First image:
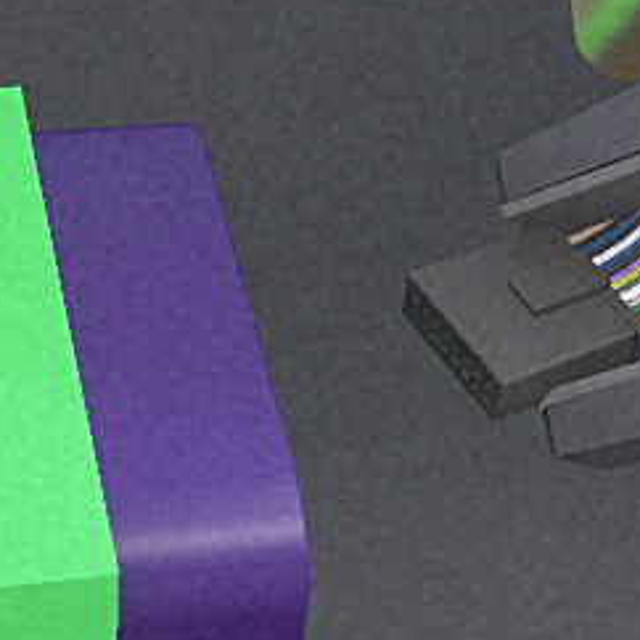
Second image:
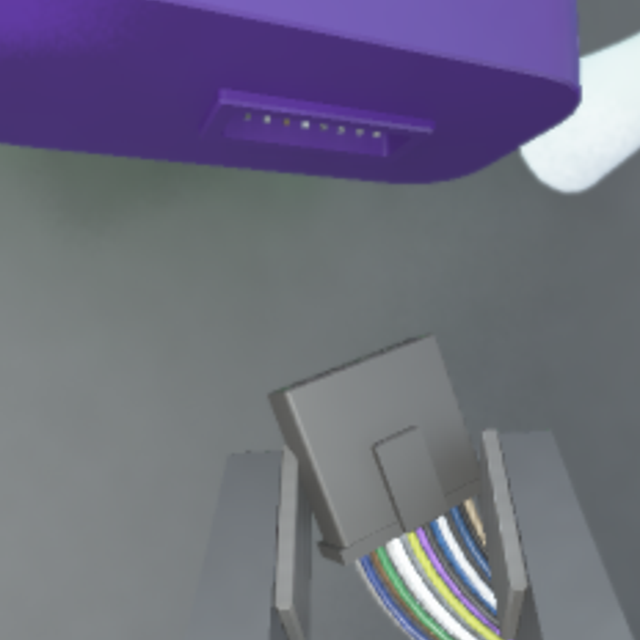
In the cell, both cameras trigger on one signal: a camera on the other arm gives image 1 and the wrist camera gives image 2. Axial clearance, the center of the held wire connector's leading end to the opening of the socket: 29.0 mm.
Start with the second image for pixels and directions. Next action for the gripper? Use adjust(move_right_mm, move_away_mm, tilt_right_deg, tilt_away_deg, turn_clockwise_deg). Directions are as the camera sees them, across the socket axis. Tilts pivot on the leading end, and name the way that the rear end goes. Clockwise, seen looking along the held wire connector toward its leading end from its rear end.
adjust(-2.5, -2.6, -17, -7, -1)

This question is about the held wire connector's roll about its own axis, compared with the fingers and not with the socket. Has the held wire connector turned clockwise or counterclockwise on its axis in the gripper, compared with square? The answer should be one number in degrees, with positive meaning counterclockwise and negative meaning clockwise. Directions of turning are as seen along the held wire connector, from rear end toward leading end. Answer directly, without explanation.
-28
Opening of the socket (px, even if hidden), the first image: [238, 379]
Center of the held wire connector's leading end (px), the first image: [449, 347]
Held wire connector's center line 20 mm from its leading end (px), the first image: [574, 300]
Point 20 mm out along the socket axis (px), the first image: [391, 364]
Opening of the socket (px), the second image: [318, 136]
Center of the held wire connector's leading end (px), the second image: [352, 362]
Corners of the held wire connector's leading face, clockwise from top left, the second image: [264, 394], [409, 338], [436, 331], [283, 391]
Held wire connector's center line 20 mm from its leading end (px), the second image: [402, 499]
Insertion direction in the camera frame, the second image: [-0.06, -1.00, -0.01]
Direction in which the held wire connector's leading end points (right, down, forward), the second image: [-0.33, -0.93, -0.15]
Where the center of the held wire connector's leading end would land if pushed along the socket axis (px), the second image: [339, 143]
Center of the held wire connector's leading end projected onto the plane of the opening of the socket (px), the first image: [232, 368]
